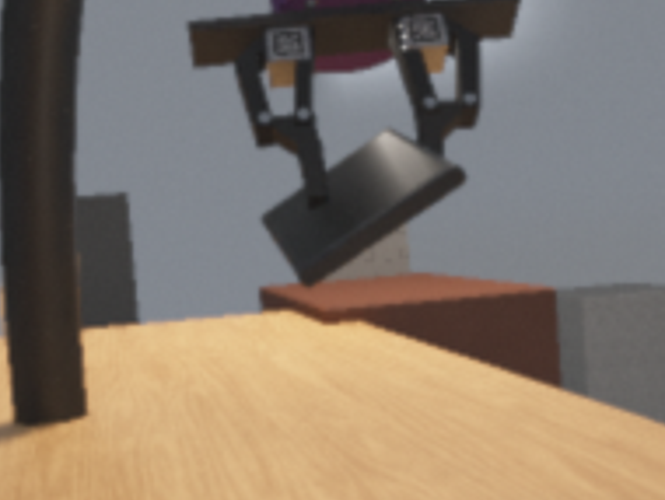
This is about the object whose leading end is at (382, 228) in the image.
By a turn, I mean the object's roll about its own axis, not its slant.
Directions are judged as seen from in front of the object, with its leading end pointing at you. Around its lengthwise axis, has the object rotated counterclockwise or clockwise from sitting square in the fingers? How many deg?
29° counterclockwise

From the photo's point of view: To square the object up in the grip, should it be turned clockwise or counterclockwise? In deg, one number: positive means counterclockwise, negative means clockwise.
-29

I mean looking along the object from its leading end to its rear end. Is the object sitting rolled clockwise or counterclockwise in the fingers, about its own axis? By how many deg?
29° counterclockwise
